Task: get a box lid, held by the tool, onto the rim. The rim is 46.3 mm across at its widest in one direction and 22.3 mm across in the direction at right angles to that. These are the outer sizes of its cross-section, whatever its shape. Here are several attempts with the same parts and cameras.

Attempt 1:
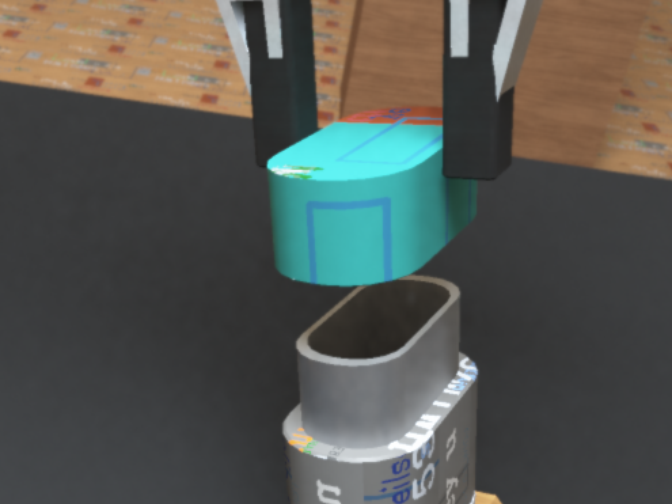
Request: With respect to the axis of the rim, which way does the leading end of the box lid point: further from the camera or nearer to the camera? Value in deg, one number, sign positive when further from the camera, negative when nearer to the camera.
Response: 0.0
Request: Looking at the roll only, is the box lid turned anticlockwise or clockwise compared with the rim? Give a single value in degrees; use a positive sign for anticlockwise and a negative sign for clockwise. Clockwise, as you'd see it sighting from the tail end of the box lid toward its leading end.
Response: 0.0
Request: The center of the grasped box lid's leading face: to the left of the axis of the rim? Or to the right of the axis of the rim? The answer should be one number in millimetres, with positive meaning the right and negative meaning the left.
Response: 0.0

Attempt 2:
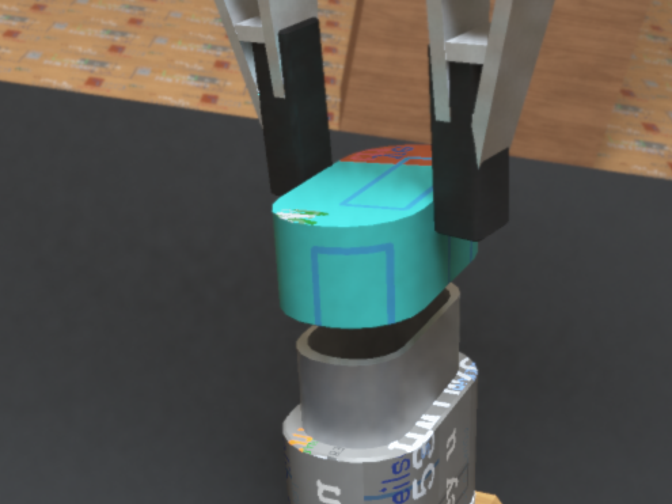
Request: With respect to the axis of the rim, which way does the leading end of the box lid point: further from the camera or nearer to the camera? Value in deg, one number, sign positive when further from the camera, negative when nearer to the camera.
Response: 0.1
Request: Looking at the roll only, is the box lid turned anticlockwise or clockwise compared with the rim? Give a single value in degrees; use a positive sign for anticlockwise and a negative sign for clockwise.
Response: 0.0
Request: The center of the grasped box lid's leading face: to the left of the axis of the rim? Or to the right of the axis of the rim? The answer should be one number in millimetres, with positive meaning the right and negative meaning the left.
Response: 0.4

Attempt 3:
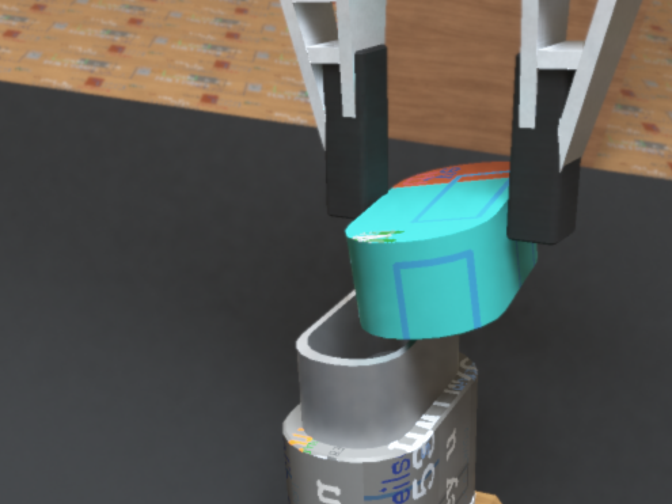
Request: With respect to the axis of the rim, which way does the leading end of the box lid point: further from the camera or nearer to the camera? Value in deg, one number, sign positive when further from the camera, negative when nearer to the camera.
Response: -2.7
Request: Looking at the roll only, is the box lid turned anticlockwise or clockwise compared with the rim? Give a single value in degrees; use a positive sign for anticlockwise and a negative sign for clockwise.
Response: 4.2
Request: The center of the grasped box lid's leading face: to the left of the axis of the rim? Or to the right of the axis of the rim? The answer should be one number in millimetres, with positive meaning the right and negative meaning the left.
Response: 14.2

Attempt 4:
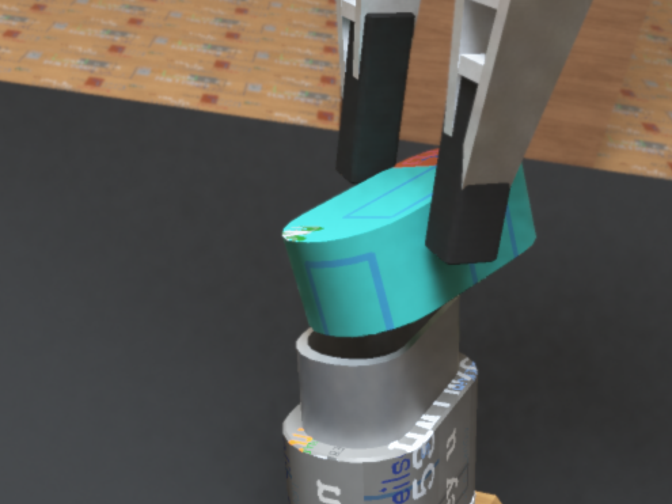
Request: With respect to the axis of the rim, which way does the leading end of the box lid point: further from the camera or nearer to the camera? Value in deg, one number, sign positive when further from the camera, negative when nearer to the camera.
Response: -1.8
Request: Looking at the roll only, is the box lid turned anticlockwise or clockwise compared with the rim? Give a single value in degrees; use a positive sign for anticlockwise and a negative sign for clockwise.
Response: -19.9
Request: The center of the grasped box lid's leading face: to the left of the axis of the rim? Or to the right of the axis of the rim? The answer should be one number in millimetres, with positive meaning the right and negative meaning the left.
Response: 8.5

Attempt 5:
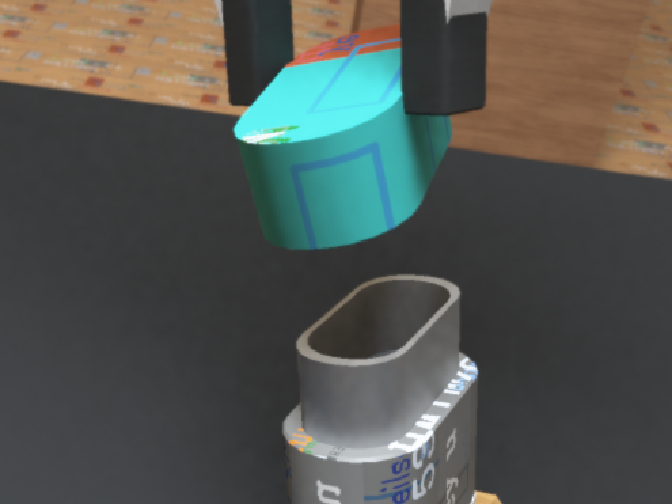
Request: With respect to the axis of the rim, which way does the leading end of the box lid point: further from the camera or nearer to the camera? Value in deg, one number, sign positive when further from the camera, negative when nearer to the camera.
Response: 6.7
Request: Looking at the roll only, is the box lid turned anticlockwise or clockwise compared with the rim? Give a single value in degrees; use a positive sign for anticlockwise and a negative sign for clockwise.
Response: 8.6
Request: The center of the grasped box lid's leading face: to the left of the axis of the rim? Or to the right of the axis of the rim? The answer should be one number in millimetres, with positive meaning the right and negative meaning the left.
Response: -3.1

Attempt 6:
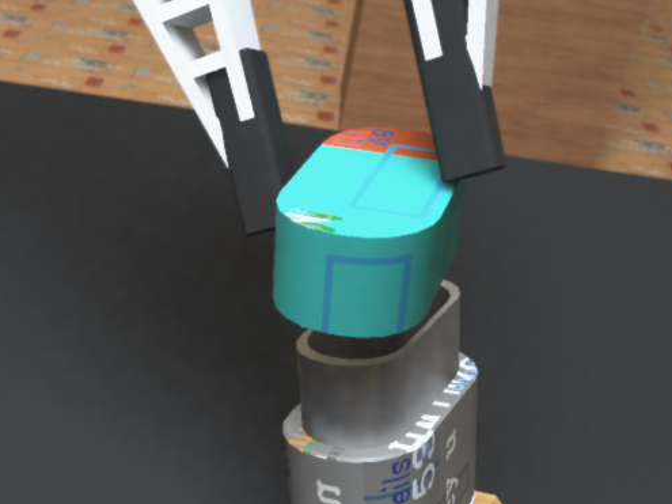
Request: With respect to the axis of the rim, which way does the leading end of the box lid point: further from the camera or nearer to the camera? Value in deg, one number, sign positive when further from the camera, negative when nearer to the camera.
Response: 6.1
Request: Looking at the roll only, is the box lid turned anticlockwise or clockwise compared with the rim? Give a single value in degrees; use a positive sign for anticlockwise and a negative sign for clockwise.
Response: 9.6
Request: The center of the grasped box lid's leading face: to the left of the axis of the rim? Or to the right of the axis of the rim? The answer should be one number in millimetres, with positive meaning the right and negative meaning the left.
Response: -2.1

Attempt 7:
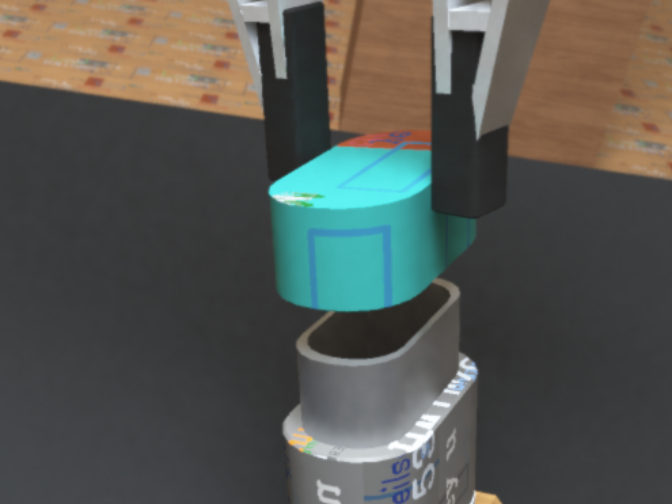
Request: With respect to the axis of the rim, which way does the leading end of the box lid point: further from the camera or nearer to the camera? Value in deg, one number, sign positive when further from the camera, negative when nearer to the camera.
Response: 0.0
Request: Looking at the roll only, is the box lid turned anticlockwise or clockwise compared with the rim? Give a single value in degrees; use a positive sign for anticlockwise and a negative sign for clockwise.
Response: 0.0
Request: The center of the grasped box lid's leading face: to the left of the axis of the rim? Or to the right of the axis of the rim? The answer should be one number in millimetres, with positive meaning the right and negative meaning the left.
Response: -0.1

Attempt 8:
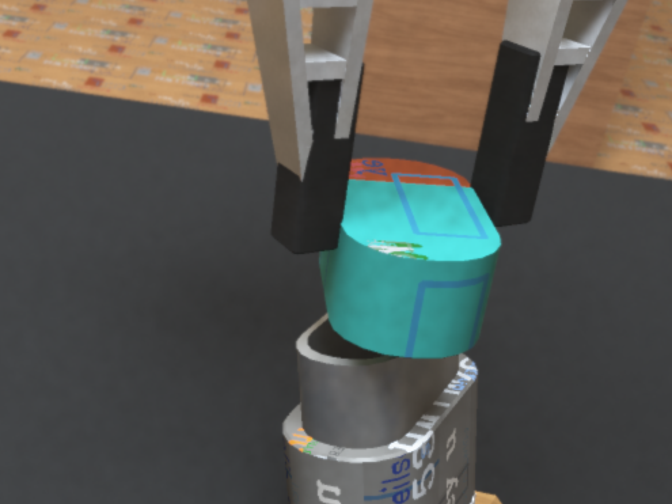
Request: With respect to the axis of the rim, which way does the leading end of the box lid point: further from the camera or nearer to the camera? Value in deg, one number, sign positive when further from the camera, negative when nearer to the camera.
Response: 2.9
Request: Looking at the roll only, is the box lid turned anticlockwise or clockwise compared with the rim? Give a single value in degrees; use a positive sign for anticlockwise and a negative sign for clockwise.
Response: 30.7
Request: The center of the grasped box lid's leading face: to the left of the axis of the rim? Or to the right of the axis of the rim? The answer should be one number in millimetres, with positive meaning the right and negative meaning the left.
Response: 2.7
